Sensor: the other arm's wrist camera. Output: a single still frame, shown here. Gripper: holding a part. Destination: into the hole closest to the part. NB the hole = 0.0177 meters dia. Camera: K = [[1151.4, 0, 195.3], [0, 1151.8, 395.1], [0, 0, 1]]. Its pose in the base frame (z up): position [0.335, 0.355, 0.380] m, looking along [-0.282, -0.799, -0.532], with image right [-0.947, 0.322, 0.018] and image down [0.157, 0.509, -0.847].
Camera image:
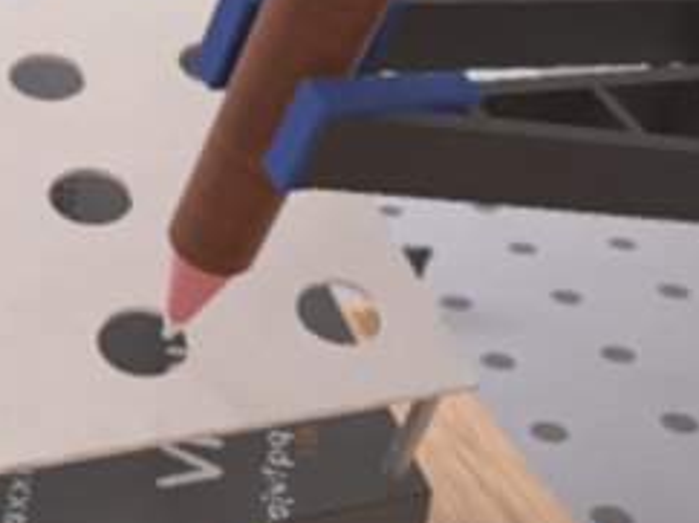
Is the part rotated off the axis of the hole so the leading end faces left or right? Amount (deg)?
Left, 11 deg
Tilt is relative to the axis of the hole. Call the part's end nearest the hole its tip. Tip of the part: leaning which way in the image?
Left
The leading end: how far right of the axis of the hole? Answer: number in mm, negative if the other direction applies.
4.3
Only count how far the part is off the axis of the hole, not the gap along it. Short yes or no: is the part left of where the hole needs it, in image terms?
No
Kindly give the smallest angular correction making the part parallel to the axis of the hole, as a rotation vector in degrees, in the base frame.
[2, 11, -4]
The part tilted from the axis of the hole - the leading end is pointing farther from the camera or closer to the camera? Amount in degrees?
Closer, 2 deg
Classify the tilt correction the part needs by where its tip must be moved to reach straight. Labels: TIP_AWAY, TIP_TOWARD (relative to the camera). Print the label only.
TIP_AWAY
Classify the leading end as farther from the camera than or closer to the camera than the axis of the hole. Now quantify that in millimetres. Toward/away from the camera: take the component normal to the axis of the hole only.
Closer, 0.1 mm
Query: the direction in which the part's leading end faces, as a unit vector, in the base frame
[0.20, -0.37, -0.91]
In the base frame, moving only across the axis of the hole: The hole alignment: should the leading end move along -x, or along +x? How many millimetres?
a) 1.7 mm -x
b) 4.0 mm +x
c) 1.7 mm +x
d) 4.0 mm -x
b
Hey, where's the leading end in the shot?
[167, 336]
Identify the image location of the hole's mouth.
[143, 340]
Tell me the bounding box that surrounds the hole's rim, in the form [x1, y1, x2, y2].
[96, 306, 189, 377]
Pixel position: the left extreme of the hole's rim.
[96, 333]
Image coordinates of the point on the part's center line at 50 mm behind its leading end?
[267, 126]
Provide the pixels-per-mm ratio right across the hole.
5.4
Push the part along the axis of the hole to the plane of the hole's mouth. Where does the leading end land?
[166, 344]
